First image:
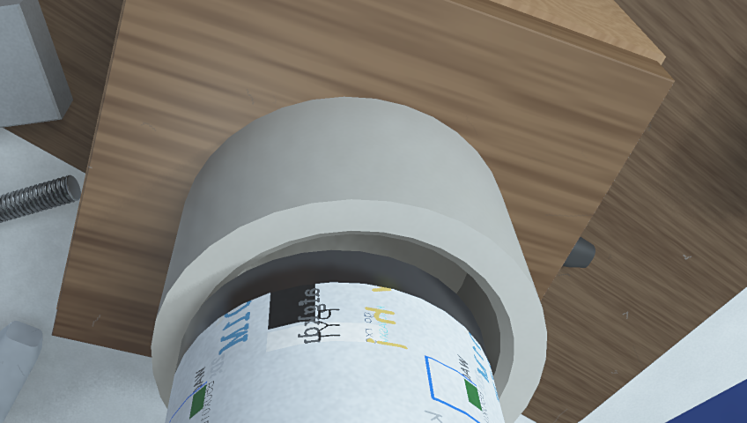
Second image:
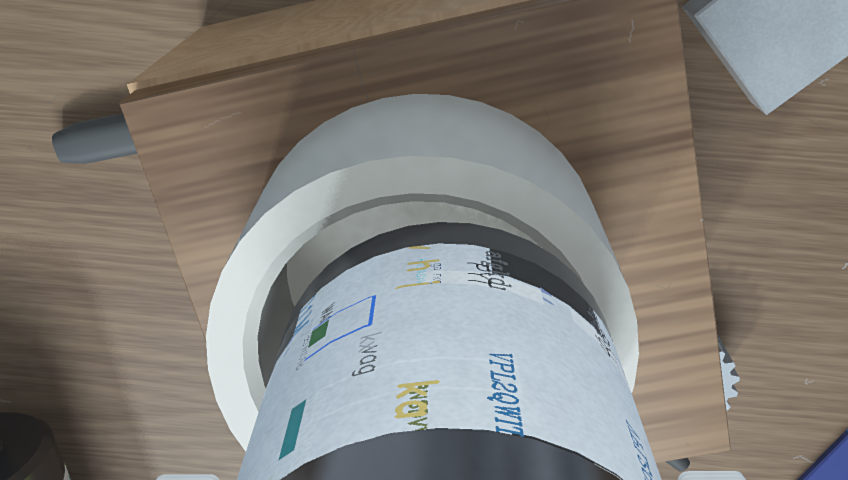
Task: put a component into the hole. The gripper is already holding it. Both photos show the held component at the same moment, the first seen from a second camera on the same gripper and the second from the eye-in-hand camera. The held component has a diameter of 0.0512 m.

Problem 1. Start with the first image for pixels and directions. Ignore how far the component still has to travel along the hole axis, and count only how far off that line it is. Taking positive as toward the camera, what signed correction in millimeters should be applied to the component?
-2.2 mm
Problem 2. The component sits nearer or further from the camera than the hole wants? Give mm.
Nearer, 2.2 mm.
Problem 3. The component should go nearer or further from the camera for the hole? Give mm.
Further, 2.2 mm.
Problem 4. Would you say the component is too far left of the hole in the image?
Yes
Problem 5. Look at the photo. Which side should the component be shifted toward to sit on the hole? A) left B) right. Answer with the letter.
B
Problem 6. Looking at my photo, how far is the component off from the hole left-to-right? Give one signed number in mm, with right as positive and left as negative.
-3.2 mm
